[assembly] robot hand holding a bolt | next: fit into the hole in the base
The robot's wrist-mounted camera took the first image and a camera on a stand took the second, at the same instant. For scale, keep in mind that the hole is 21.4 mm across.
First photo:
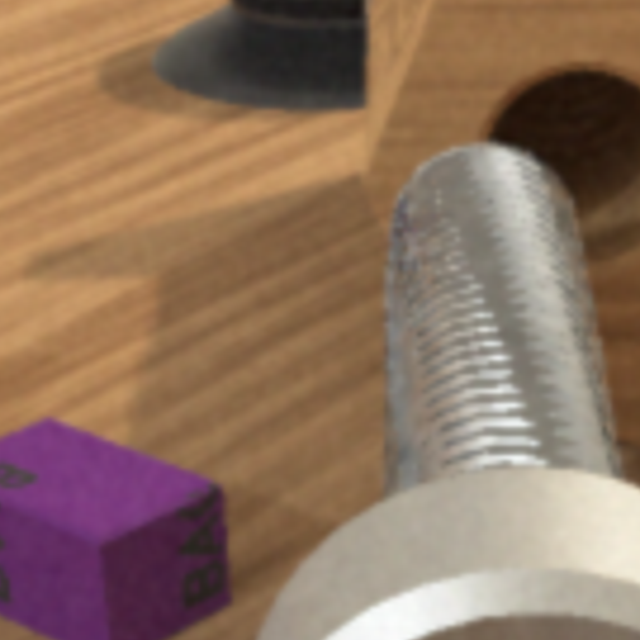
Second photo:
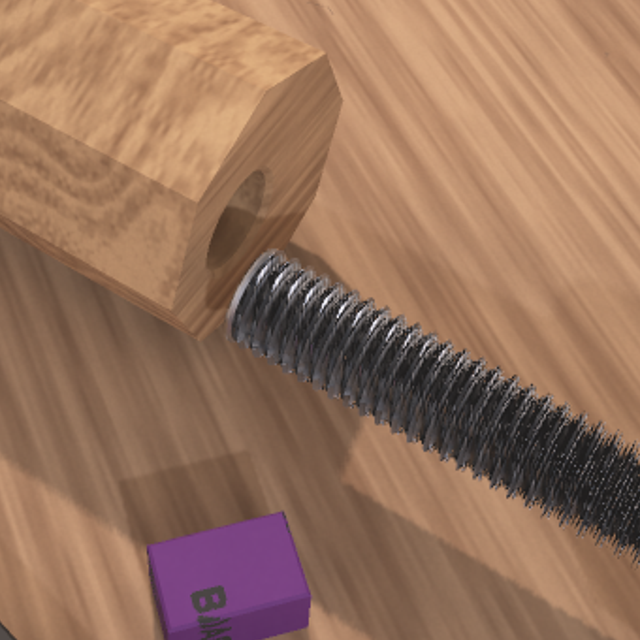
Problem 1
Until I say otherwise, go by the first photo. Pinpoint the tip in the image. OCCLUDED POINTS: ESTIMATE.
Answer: [483, 231]
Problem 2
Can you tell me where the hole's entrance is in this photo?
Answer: [583, 173]
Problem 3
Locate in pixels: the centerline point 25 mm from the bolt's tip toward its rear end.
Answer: [490, 324]
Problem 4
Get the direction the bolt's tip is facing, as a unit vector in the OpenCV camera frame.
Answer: [-0.04, -0.51, 0.86]
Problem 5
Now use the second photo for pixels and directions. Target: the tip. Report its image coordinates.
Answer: [250, 293]
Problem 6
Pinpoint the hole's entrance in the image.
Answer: [240, 222]
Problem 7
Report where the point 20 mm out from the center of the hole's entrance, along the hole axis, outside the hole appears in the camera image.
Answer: [330, 269]
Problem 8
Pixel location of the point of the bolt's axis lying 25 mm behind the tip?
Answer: [366, 356]
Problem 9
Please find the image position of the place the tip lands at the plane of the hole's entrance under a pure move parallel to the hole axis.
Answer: [209, 270]
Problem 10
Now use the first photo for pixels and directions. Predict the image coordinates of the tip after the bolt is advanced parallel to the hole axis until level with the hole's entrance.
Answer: [480, 201]
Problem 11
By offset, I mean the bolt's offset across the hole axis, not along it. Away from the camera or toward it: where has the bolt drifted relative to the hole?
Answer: Away from it
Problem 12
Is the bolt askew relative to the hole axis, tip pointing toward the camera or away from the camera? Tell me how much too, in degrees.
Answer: 0°
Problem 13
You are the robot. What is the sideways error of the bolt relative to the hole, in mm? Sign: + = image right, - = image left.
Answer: -11 mm
